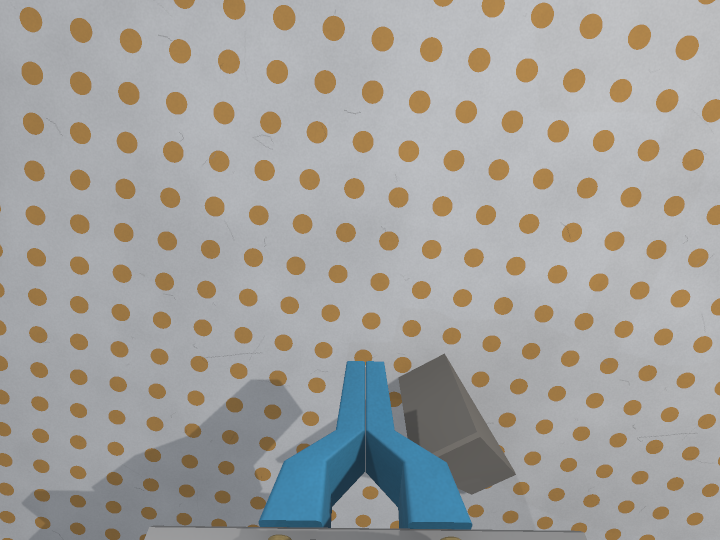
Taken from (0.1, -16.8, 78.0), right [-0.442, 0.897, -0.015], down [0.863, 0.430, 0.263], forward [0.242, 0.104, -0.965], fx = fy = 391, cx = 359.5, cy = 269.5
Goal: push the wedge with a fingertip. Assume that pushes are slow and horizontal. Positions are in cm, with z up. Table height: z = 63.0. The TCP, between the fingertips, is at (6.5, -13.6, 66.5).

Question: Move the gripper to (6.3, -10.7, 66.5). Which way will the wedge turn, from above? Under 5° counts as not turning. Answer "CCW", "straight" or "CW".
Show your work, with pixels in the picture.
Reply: The push goes from (365, 384) to (445, 415).
In the picture, it goes mostly right.
The center of mass is at (456, 434). Projected to the push's height, it's at (467, 467).
The push's line passes above the center of mass.
Pushing right, above the center of mass, turns it clockwise.
Answer: CW

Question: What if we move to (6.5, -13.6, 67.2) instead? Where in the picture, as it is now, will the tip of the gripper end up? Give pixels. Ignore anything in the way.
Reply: (365, 396)

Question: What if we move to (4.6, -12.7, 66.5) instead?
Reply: (417, 350)

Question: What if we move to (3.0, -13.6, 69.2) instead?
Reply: (428, 334)

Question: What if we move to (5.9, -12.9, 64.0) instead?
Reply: (388, 346)

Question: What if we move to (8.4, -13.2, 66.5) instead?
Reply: (351, 433)
